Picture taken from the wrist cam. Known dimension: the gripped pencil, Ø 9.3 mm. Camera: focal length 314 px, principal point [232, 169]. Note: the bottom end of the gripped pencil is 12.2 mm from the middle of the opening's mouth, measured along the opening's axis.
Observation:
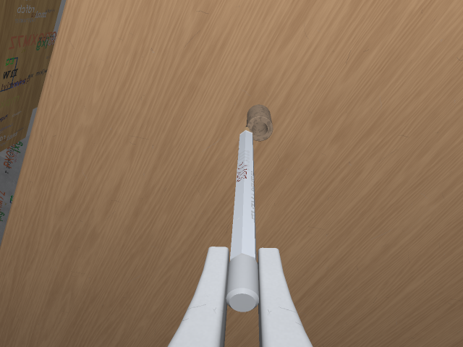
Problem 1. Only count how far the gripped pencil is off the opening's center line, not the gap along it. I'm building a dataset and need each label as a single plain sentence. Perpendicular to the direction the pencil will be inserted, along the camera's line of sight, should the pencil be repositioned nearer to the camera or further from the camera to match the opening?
It should be repositioned further from the camera.

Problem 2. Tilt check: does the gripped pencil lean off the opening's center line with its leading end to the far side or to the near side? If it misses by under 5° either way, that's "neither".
neither

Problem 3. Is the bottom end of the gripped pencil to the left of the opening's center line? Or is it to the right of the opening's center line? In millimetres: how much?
9 mm left

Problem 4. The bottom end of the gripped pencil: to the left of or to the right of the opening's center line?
left

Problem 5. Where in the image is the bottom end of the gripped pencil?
[246, 126]

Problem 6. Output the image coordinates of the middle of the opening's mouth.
[259, 129]

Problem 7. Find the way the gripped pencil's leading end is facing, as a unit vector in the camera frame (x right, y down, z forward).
[0.05, -0.45, 0.89]

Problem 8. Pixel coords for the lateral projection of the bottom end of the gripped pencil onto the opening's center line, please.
[260, 135]

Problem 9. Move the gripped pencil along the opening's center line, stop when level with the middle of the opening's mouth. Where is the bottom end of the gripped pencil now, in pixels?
[246, 120]
